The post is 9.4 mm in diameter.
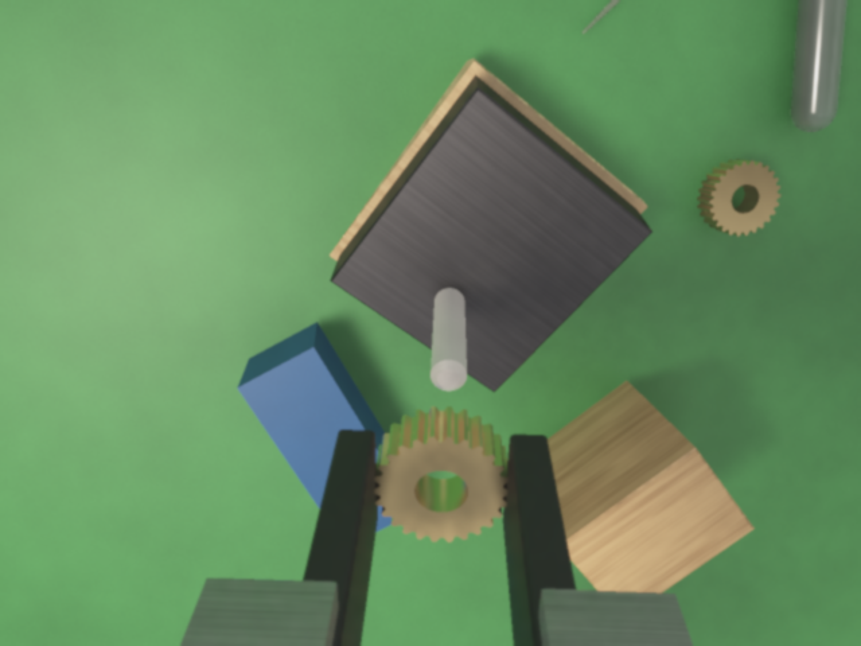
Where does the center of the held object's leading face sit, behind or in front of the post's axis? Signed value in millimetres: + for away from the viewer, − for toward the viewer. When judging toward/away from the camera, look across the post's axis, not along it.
-9.0
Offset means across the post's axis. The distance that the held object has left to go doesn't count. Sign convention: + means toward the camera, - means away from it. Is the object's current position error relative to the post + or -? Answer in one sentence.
The error is +.
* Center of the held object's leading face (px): [442, 459]
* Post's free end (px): [448, 379]
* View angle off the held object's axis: 39°
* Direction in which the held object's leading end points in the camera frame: [0.04, -0.49, 0.87]
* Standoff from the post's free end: 43.5 mm
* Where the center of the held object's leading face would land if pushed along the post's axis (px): [444, 348]
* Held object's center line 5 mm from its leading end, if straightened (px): [441, 476]
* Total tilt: 0°
